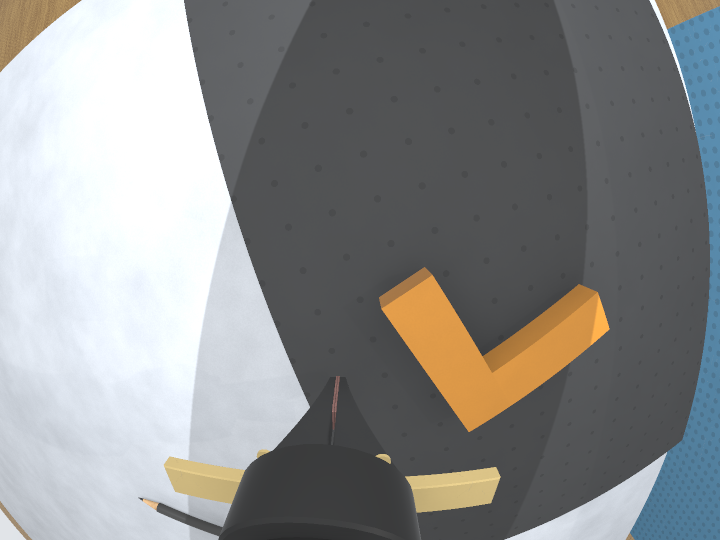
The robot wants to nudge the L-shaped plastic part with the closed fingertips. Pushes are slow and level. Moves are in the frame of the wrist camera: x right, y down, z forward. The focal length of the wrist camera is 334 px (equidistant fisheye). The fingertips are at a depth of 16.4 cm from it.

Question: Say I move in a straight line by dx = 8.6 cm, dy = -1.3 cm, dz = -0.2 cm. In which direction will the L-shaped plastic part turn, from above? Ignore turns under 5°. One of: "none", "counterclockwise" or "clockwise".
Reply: none
